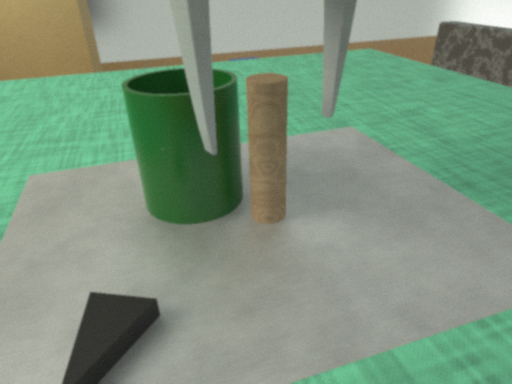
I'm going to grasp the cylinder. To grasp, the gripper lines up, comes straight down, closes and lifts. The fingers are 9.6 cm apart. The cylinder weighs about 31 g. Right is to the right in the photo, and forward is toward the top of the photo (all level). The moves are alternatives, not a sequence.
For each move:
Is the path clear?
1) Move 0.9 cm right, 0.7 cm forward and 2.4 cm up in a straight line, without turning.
Yes
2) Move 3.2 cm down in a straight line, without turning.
Yes
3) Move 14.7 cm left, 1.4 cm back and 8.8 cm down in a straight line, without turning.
No
